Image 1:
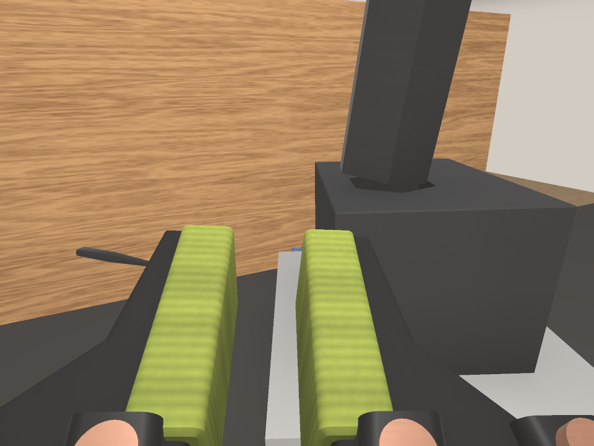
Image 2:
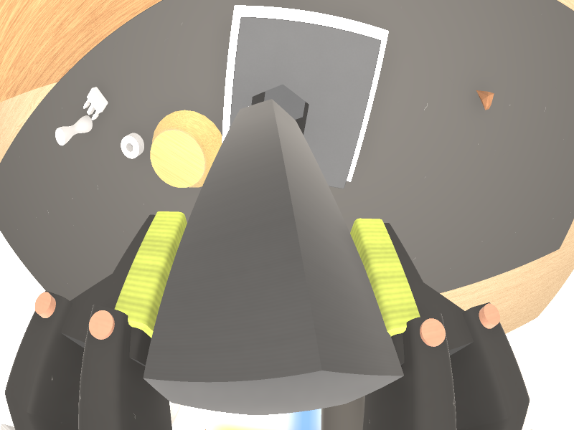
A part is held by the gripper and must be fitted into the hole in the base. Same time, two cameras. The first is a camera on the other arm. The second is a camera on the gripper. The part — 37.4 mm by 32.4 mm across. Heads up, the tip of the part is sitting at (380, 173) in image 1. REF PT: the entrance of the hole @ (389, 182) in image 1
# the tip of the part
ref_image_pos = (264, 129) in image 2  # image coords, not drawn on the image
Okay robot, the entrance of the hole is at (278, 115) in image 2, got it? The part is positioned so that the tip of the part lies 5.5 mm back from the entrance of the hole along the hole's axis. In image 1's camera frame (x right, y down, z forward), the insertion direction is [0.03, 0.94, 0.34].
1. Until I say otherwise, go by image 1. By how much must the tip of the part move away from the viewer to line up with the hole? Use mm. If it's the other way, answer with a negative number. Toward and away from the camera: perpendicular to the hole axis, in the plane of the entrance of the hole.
9.8
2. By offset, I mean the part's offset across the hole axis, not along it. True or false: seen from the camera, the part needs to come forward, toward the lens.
False
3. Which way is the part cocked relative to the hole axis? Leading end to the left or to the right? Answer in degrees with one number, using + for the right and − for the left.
-8
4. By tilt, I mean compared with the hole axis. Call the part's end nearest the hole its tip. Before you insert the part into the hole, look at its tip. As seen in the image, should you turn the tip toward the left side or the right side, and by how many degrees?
The right side, 8 degrees
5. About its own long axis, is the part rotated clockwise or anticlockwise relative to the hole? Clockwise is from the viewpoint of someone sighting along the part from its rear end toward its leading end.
clockwise
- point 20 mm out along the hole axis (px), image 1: (393, 134)
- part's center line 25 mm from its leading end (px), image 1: (393, 109)
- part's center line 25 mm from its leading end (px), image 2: (264, 143)
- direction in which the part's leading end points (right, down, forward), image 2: [-0.09, -0.59, 0.80]
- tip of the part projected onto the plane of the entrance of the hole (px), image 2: (265, 127)
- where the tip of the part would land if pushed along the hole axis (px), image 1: (379, 186)
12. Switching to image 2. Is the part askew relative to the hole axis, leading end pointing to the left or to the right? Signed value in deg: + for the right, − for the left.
-8
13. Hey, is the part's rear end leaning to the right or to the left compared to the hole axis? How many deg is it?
8° right
